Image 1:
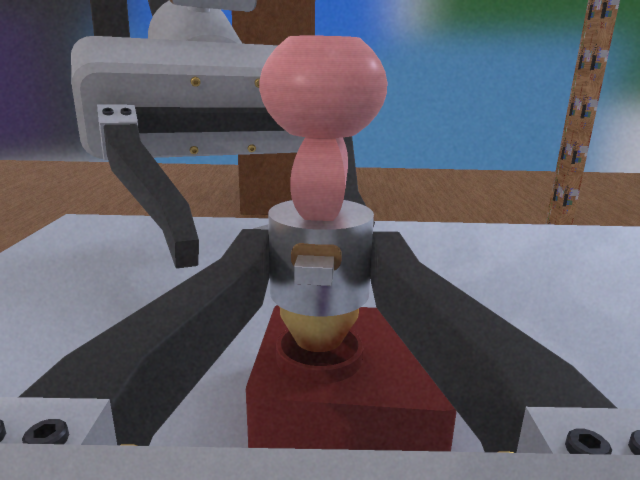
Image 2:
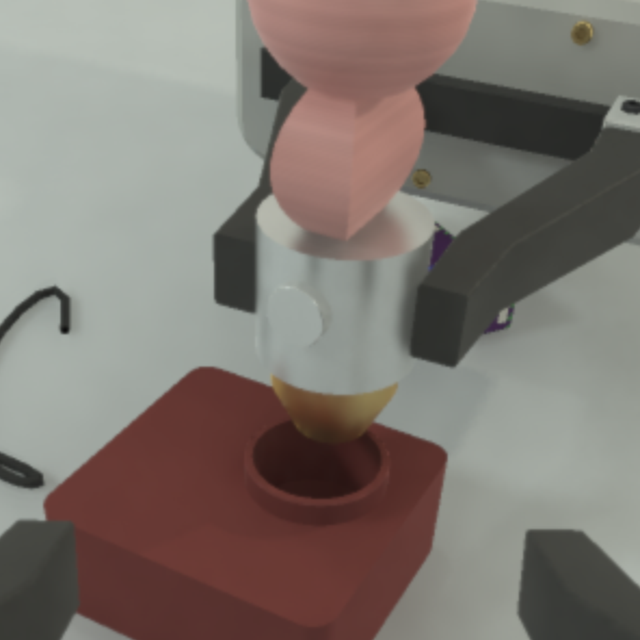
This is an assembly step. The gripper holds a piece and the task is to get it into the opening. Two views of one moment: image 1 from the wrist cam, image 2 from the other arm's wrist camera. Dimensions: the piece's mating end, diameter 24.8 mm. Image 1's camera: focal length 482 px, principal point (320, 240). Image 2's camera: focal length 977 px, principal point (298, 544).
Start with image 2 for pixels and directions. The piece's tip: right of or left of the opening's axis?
right
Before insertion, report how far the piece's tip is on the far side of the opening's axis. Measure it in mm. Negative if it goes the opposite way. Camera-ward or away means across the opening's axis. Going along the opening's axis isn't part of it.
+5.2
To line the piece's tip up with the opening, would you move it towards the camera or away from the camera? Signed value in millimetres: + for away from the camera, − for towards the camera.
-5.2
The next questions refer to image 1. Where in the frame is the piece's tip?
(318, 339)
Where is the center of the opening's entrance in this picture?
(319, 343)
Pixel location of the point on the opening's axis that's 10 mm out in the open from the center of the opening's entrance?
(320, 316)
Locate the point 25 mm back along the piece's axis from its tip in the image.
(320, 268)
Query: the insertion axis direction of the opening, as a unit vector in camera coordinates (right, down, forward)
[-0.02, 0.94, 0.35]
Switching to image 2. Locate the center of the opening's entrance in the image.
(317, 456)
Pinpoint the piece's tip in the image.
(331, 420)
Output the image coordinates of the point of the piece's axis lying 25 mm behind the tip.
(339, 310)
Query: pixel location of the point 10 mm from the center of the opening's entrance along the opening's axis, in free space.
(319, 415)
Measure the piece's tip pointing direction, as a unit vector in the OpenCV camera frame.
[-0.03, 0.72, 0.69]
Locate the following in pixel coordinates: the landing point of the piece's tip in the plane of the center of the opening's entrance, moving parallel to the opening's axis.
(329, 441)
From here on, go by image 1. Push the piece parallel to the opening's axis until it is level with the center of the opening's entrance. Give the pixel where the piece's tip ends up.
(318, 352)
